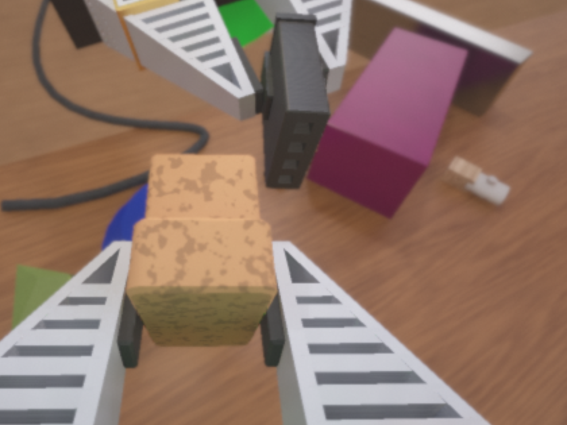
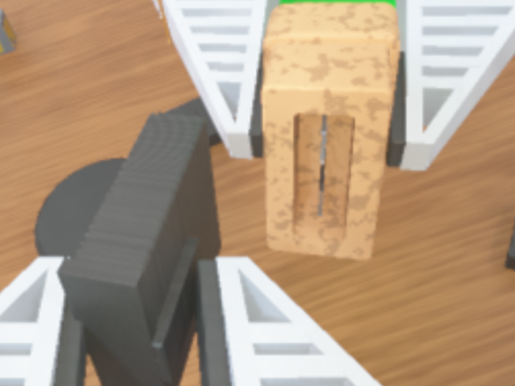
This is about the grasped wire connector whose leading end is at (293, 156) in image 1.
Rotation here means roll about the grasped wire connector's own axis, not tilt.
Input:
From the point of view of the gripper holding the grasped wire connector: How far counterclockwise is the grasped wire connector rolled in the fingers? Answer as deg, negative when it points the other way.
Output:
10

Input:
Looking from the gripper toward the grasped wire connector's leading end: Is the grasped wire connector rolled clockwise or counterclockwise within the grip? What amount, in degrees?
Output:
Counterclockwise, 10°

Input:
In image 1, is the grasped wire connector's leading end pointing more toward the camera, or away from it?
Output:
Toward

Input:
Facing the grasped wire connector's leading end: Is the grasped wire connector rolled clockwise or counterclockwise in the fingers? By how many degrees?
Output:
Clockwise, 10°
